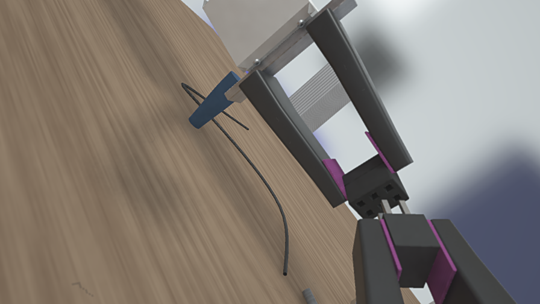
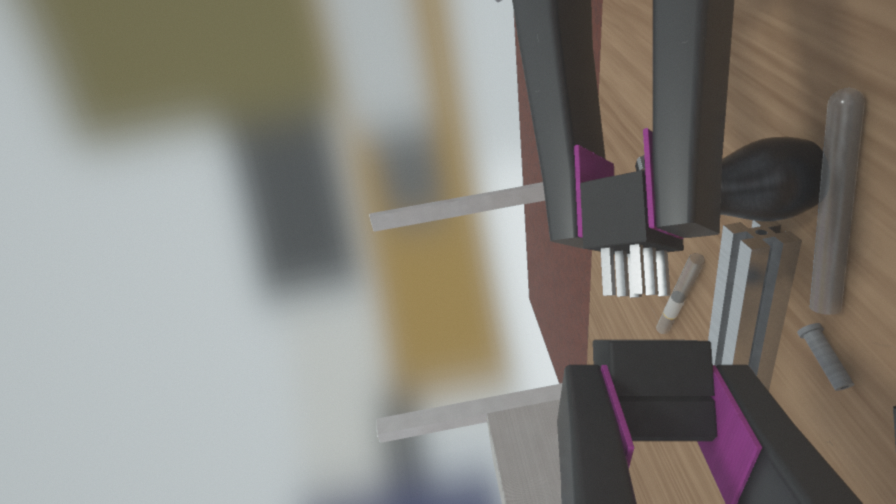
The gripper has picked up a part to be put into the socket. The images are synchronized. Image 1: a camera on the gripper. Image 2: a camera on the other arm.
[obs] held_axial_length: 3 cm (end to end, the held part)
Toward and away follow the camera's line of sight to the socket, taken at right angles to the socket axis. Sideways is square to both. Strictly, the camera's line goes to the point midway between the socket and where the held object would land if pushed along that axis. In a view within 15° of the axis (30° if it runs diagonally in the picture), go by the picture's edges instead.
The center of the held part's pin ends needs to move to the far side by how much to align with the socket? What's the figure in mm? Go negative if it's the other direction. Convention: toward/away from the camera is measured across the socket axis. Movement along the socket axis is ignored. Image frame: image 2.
0.9
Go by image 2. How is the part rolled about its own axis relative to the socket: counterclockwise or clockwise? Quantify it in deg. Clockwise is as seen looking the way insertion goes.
Counterclockwise, 48 degrees
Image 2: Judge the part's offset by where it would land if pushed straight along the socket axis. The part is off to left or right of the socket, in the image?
Left
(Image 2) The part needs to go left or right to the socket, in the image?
Right
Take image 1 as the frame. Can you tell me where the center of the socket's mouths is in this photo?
(378, 201)
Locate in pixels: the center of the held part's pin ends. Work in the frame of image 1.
(389, 215)
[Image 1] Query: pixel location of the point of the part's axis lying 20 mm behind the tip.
(402, 248)
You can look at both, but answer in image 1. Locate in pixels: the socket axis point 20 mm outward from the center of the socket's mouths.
(389, 230)
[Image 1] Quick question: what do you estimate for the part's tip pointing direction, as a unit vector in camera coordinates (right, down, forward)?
[0.02, -0.52, 0.85]
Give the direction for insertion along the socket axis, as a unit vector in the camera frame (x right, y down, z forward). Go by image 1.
[0.03, -0.53, 0.84]
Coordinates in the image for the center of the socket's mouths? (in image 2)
(648, 340)
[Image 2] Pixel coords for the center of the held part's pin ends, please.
(637, 295)
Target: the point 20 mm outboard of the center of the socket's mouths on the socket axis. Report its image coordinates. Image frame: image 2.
(644, 264)
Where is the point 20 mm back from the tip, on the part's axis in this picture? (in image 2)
(633, 221)
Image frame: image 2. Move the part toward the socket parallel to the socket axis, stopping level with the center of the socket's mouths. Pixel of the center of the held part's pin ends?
(639, 340)
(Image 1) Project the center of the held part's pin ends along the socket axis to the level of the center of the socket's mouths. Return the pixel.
(382, 199)
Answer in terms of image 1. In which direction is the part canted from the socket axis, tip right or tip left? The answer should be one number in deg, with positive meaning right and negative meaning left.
-1
